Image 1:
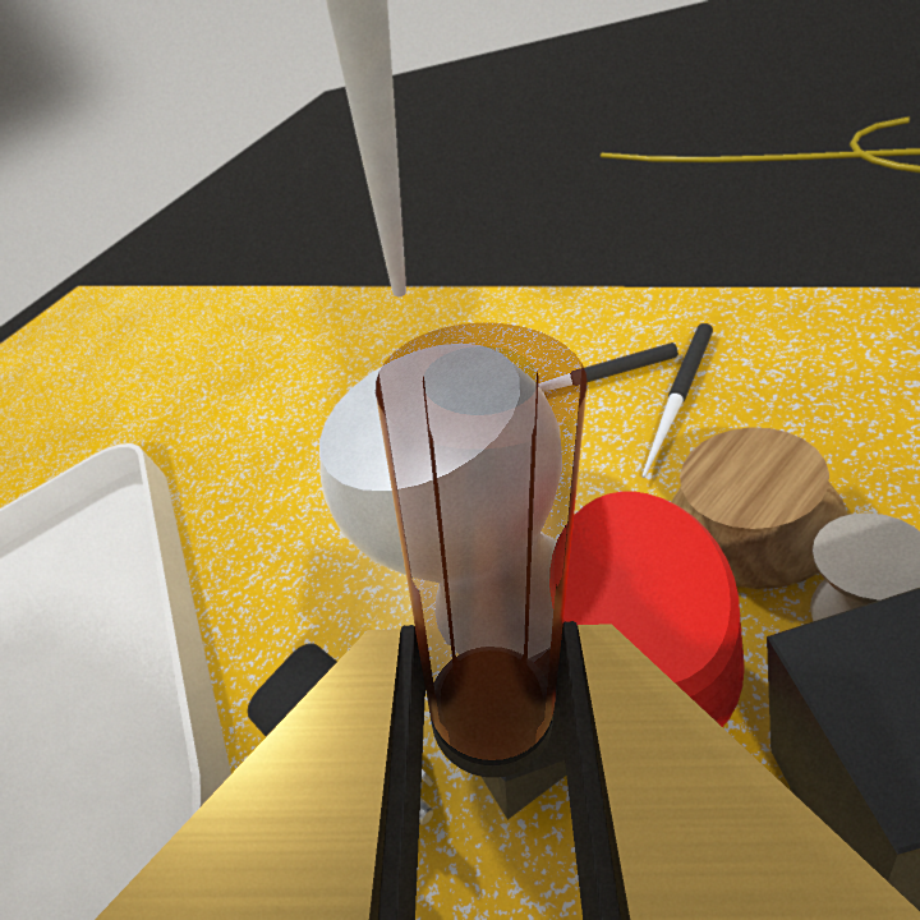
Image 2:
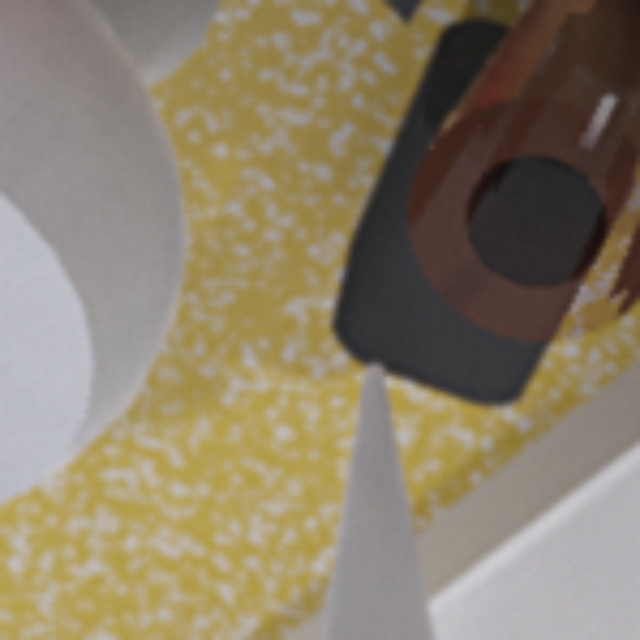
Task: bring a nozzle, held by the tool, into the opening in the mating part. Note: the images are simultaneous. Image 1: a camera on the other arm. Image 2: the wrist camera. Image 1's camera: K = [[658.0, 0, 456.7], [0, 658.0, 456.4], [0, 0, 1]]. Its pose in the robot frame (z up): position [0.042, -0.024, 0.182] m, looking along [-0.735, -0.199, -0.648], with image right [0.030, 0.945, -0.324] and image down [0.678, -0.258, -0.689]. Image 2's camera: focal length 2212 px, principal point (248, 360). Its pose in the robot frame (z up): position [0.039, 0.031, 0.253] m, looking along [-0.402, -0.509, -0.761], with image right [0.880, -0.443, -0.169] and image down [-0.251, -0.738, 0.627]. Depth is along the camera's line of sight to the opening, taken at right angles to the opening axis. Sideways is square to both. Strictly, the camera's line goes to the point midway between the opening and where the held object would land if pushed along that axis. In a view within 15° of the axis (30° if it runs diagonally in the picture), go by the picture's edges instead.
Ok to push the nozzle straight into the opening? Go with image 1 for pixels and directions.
No. Tilt the nozzle's tail end 15 degrees farther from the camera, pivoting on its tip. Shift the nozzle 0.005 m right and 0.012 m closer to the camera. Then slide it straight in.
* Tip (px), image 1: (399, 291)
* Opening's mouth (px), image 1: (480, 378)
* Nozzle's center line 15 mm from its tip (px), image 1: (371, 102)
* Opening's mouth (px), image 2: (535, 222)
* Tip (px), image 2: (374, 373)
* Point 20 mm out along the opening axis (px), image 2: (459, 374)
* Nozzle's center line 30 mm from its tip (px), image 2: (377, 595)
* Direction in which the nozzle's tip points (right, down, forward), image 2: [0.05, -0.31, 0.95]
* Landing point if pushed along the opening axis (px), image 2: (375, 370)
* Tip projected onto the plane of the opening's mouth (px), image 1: (399, 295)
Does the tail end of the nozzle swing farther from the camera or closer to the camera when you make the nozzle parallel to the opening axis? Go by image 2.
Farther
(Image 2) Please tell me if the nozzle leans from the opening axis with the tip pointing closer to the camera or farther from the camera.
Farther
